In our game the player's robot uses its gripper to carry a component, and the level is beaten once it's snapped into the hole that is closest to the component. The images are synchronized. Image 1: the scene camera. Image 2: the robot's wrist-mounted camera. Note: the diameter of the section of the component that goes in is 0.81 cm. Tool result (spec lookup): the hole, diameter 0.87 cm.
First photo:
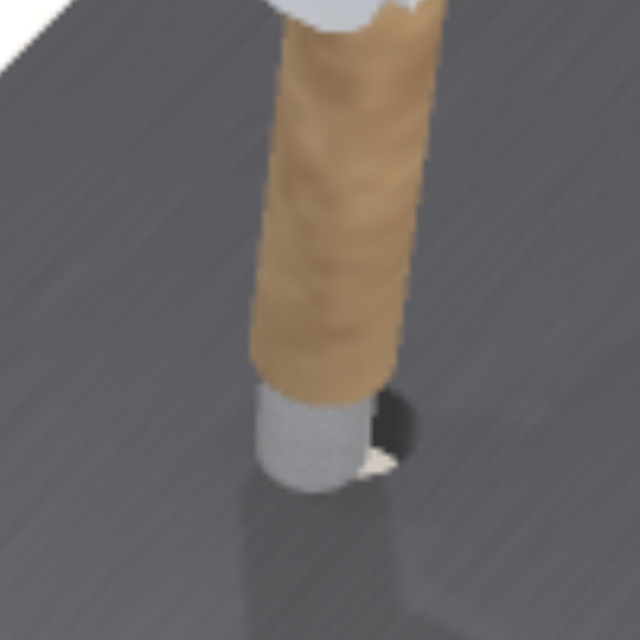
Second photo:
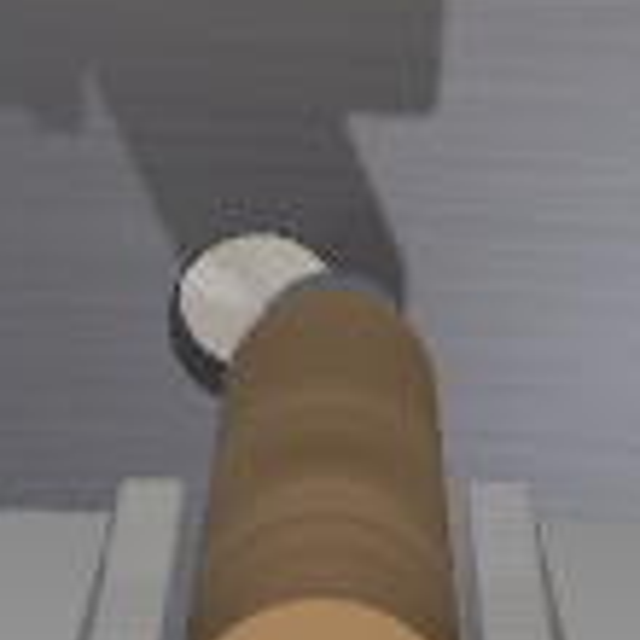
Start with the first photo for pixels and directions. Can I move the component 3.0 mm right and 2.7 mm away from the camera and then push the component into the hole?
Yes. It's already straight, so go ahead.
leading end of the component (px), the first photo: [310, 449]
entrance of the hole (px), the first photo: [355, 426]
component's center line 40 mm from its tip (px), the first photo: [357, 70]
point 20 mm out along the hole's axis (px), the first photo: [372, 239]
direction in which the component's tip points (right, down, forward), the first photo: [-0.07, 0.51, 0.86]
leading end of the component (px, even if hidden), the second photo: [331, 348]
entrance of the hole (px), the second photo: [258, 319]
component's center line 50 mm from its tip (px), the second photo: [323, 617]
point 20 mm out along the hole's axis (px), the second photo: [248, 417]
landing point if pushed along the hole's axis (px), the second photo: [331, 347]
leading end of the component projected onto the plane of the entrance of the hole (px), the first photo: [310, 451]
